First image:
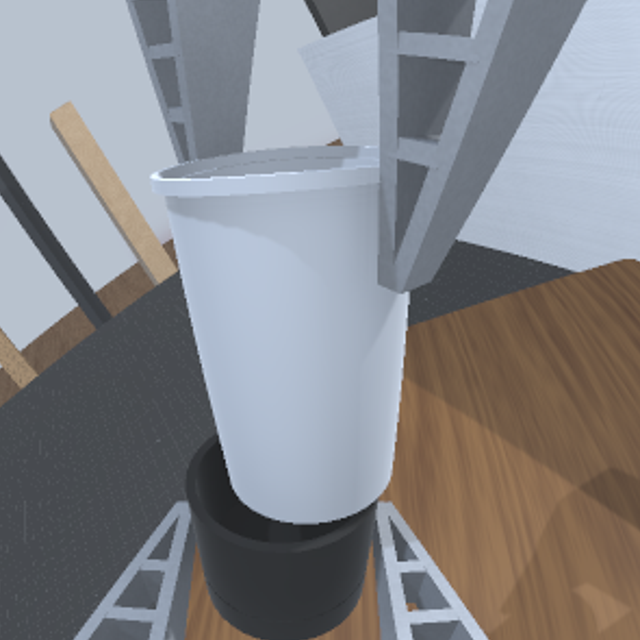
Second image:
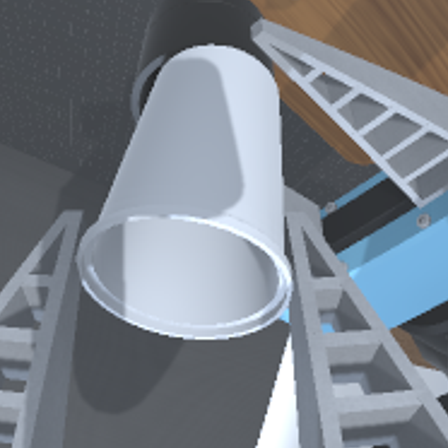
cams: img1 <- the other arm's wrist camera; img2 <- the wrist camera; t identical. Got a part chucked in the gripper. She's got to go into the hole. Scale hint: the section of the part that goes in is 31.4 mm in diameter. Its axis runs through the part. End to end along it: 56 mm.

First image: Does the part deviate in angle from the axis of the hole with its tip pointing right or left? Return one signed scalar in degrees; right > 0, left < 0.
4
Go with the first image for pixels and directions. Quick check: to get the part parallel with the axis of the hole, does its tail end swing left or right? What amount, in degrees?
4° right
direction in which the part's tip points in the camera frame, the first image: [0.07, 0.83, 0.55]
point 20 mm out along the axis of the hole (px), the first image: (281, 388)
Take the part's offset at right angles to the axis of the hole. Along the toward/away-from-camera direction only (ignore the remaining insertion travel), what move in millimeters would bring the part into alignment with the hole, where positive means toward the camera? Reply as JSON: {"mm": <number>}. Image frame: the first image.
{"mm": 0.9}
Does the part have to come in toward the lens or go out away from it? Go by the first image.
in
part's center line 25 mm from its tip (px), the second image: (204, 167)
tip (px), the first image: (310, 464)
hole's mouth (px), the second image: (204, 108)
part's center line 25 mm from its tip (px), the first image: (302, 348)
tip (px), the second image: (216, 98)
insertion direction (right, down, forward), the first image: [0.00, 0.80, 0.60]
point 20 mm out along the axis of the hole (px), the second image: (201, 161)
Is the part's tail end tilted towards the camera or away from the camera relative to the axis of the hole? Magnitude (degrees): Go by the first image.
4° away
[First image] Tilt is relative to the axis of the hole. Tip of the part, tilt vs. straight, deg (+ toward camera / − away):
4°
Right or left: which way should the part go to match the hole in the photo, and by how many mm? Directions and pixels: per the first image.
Left, 5.4 mm
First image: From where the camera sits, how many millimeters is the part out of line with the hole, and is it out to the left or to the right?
5.4 mm, to the right
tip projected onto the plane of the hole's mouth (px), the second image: (216, 94)
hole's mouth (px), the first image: (282, 474)
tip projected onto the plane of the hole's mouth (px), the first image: (310, 470)
